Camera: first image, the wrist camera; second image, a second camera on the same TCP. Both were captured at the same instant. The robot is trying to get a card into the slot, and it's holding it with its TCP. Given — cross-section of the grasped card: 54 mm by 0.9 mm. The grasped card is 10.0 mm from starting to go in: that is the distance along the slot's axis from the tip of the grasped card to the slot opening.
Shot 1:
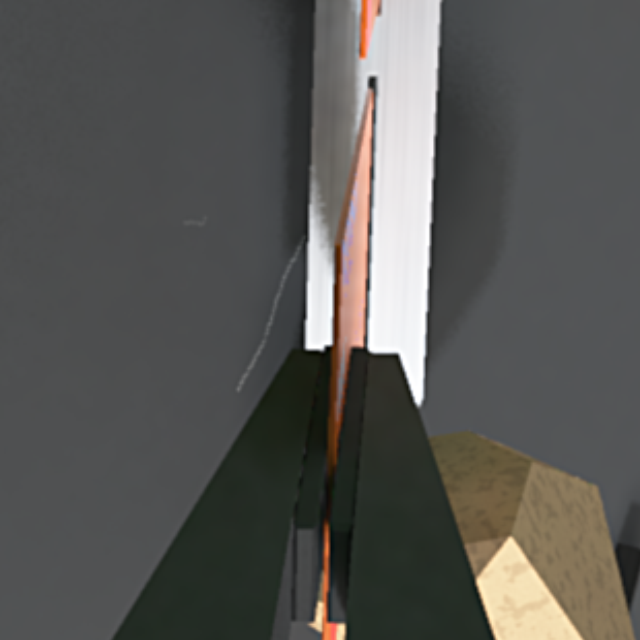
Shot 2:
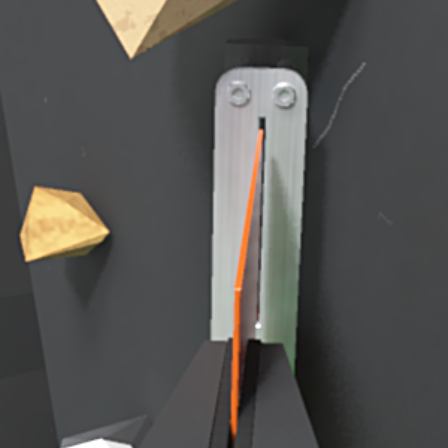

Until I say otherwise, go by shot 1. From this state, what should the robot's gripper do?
It's lined up and straight, so guide it straight in.
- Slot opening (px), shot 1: (366, 224)
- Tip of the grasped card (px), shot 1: (364, 241)
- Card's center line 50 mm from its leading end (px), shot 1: (349, 356)
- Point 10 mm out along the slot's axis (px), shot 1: (364, 241)
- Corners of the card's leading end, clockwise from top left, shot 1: (367, 96), (372, 96), (362, 380), (357, 380)
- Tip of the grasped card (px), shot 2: (257, 240)
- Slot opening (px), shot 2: (259, 225)
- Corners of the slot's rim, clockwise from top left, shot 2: (259, 121), (266, 121), (259, 323), (252, 322)
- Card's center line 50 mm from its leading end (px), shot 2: (246, 341)
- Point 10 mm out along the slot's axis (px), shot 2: (257, 240)
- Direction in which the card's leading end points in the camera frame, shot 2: [0.00, -0.29, 0.96]
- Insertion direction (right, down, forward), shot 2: [0.00, -0.28, 0.96]
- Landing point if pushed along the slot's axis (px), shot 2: (259, 225)
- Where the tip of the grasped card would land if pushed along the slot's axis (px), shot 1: (366, 224)
